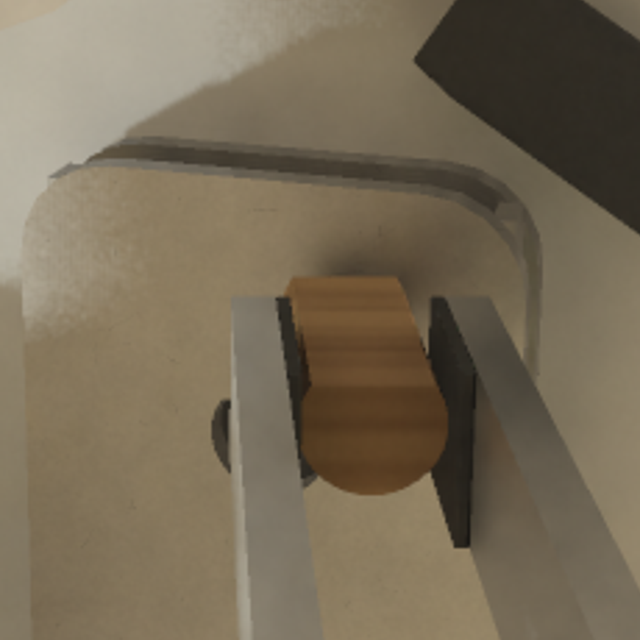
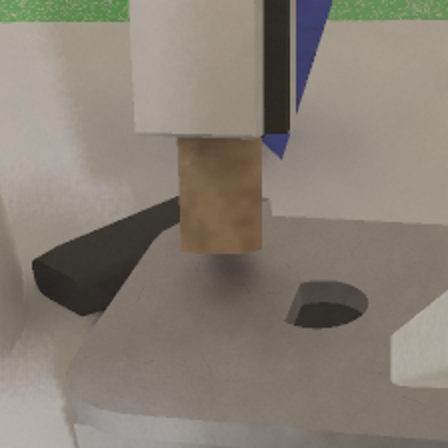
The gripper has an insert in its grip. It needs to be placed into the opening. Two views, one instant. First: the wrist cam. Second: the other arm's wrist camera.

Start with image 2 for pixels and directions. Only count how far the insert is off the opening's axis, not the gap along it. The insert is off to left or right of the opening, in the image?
Left

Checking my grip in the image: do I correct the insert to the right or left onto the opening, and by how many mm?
Right, 15.8 mm

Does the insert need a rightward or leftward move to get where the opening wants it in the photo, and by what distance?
Rightward, 15.8 mm

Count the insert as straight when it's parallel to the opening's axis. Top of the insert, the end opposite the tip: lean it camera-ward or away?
Camera-ward

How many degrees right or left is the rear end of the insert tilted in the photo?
4° right.

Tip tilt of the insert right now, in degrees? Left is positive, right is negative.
+4°

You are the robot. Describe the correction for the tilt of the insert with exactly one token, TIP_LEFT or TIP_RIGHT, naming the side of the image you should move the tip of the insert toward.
TIP_RIGHT

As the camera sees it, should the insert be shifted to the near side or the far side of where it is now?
the near side

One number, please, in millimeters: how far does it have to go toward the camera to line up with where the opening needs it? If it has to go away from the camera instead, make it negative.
+14.5 mm

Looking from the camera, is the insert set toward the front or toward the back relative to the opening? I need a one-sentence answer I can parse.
It is set toward the back.
